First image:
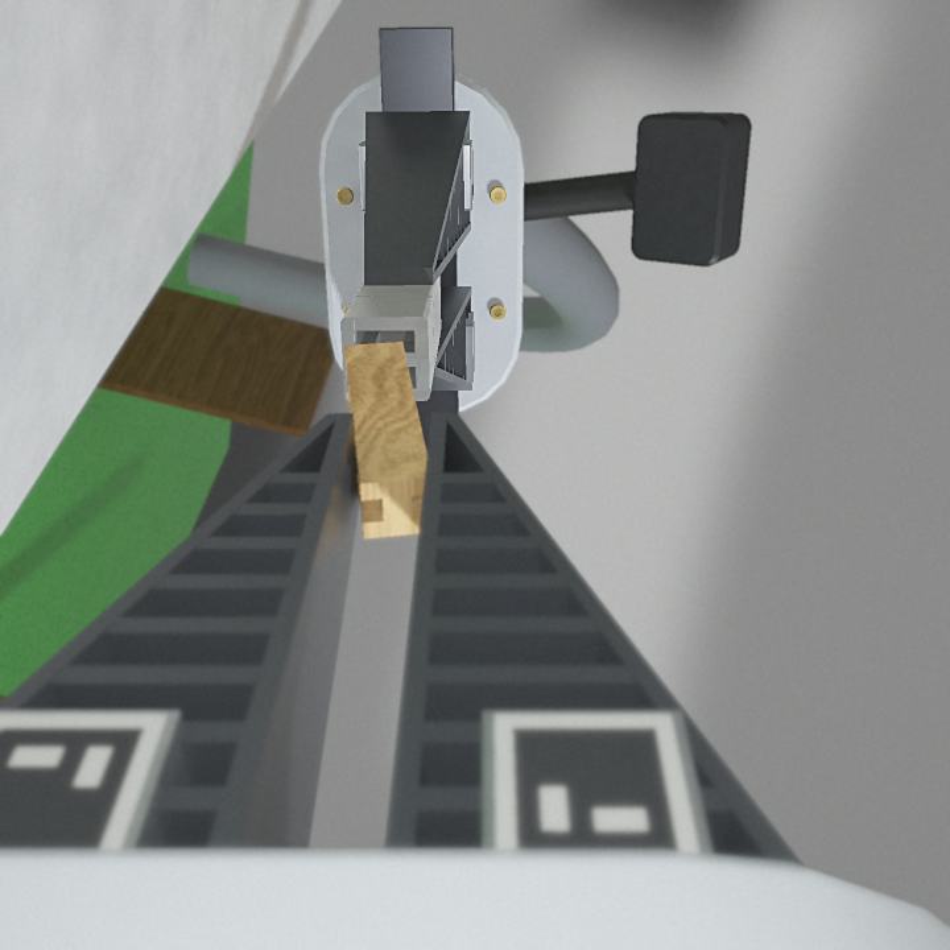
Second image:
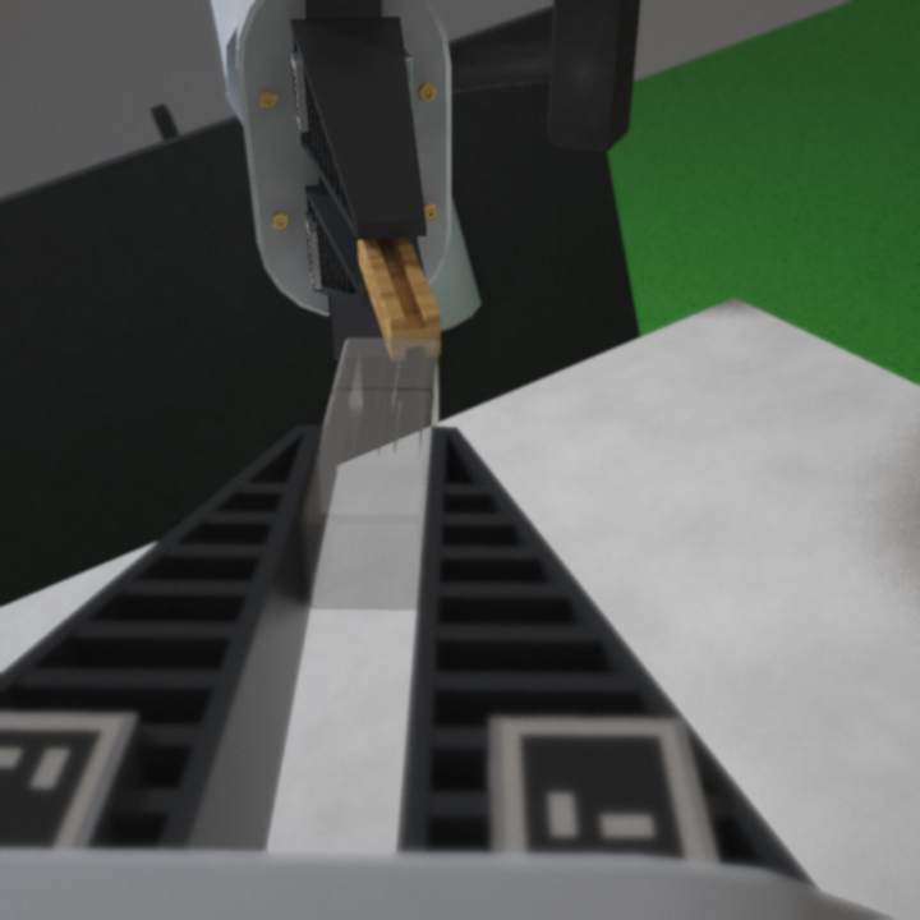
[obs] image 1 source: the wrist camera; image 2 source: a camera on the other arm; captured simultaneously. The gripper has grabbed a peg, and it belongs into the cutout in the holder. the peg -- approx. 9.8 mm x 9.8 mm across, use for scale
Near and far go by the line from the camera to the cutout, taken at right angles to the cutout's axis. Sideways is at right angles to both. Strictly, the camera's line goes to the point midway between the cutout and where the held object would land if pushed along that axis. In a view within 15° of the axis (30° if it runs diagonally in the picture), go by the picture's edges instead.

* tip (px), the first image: (374, 368)
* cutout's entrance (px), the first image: (385, 359)
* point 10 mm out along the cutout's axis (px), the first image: (380, 375)
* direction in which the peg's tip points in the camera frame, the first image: [-0.16, -0.60, 0.79]
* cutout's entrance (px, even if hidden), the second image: (392, 379)
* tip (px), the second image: (415, 338)
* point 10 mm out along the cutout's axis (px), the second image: (396, 354)
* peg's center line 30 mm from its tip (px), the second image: (386, 259)
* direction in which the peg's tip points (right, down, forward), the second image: [0.24, 0.66, -0.71]
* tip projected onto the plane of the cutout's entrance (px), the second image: (410, 380)
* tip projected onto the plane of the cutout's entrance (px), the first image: (384, 342)
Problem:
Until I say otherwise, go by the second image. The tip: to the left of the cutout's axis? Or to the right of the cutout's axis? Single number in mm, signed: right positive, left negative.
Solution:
3.3
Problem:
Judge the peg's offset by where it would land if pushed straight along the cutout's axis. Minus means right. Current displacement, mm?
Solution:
-3.3 mm
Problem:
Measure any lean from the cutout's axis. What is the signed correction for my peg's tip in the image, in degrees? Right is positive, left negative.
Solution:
-16°
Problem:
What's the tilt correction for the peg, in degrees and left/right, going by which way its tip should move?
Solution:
16° left
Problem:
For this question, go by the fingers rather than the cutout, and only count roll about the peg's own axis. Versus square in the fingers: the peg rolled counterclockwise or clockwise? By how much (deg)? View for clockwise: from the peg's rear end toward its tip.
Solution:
clockwise, 1°
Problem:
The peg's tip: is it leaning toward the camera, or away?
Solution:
away
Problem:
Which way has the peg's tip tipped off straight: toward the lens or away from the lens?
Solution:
Away from the lens, by 8°.
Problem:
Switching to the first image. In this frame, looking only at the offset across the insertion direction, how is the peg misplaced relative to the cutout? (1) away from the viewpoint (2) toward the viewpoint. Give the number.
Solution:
2
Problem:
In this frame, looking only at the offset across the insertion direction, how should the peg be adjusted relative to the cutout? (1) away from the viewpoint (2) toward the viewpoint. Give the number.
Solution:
1
